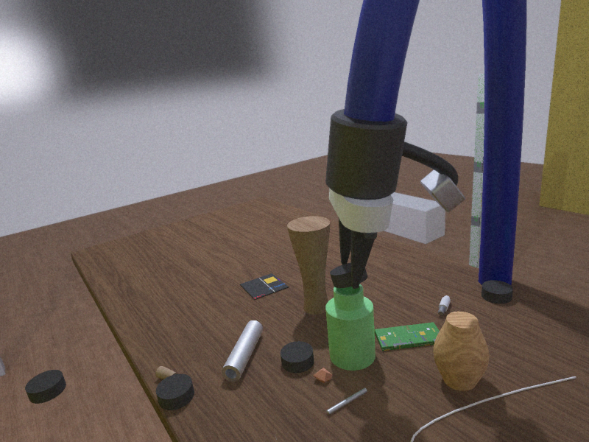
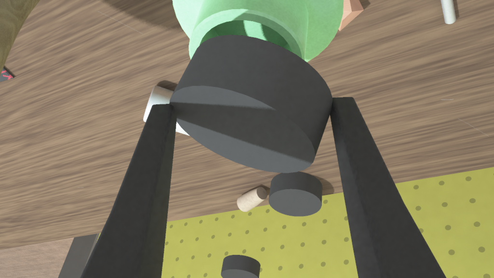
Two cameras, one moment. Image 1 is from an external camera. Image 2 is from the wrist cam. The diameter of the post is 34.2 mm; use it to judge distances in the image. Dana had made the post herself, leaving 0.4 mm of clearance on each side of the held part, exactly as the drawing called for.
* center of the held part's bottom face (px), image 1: (350, 281)
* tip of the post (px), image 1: (348, 288)
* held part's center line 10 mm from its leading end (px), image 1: (348, 272)
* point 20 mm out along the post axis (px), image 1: (347, 272)
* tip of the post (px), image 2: (245, 59)
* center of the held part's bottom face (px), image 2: (261, 85)
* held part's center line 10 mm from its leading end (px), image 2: (248, 115)
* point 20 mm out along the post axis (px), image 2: (235, 110)
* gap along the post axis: 12.1 mm
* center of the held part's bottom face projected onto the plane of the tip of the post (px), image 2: (266, 55)
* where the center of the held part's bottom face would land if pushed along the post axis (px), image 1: (351, 290)
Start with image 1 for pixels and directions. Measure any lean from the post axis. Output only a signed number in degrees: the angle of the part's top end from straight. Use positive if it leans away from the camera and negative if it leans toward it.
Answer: 11
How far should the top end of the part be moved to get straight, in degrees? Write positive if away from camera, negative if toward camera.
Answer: -11°
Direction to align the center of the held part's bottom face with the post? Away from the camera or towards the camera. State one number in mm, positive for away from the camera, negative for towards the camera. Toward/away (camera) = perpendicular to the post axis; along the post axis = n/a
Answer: 5.5
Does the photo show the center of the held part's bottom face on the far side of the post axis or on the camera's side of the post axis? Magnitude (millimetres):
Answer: 5.5 mm to the camera's side
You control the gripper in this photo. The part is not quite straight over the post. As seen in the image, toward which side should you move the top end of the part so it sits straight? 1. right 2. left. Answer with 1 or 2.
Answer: 1
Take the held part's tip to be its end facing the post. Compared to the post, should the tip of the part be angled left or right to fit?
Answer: Left.
